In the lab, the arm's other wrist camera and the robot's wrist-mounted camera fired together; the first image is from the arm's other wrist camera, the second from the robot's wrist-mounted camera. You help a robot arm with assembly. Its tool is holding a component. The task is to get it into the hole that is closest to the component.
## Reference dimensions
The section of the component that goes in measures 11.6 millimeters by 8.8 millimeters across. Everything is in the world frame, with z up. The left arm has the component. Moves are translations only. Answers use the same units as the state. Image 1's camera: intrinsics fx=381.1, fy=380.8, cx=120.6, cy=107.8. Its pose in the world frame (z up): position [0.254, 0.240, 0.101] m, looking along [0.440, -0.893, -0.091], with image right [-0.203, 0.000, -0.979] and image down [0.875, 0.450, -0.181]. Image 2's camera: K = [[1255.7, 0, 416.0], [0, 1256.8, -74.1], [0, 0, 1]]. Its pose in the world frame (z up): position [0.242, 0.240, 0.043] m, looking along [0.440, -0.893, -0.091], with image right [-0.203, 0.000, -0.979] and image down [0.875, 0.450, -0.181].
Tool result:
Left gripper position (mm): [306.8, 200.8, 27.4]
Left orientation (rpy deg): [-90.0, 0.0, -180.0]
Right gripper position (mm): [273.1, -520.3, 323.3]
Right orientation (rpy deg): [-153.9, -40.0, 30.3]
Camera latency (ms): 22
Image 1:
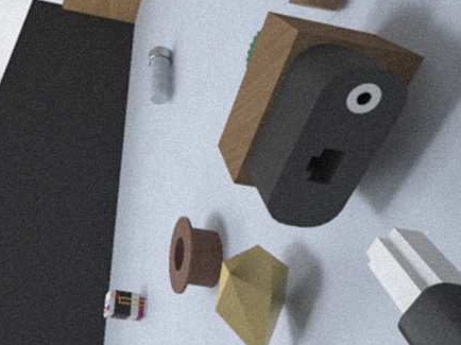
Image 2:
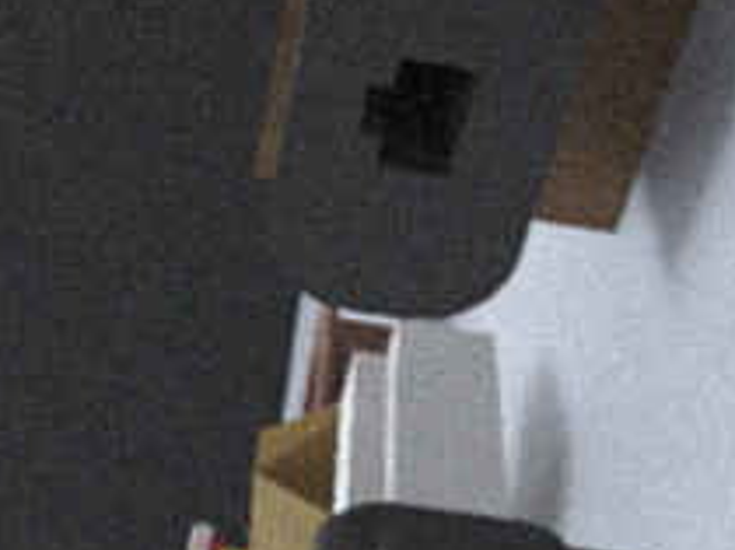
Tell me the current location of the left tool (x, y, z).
[306.8, 200.8, 27.4]

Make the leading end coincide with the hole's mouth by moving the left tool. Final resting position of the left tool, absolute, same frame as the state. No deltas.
[306.9, 169.7, 27.3]
